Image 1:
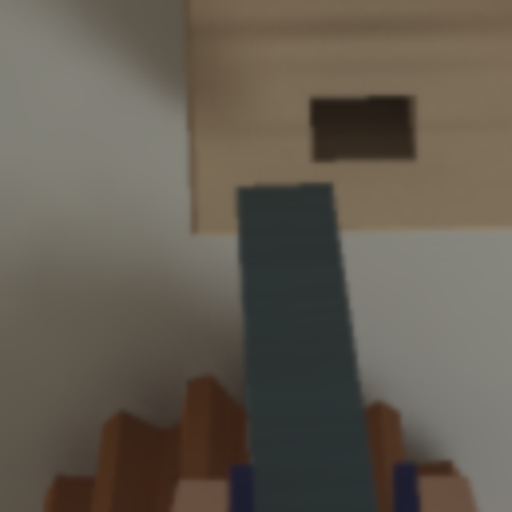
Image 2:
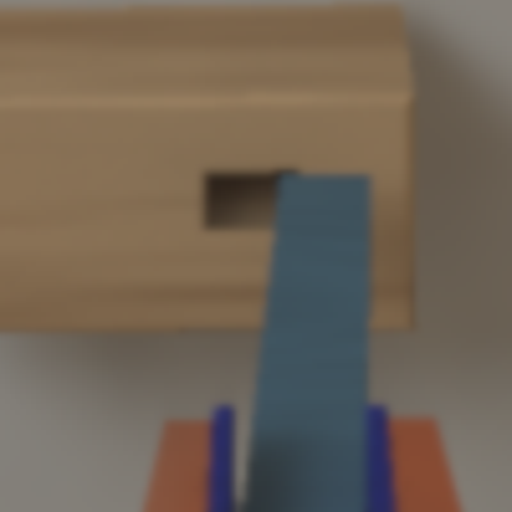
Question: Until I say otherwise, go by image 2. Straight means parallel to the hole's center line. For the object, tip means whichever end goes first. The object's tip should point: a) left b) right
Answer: a
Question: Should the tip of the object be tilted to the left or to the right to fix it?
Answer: The tip should be tilted to the left.
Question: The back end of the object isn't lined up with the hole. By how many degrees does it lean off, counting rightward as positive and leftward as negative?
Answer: -2.5°
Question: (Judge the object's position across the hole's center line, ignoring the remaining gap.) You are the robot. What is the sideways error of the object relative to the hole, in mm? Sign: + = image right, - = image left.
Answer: +7 mm
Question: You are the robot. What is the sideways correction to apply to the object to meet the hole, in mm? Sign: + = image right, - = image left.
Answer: -7 mm
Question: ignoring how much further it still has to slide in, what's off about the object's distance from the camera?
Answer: it's too close
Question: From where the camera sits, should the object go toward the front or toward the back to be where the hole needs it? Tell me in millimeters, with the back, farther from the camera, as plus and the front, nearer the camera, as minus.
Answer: +4 mm
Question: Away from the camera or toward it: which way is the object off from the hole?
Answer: toward
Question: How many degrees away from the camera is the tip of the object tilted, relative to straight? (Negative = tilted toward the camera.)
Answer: 2.1°
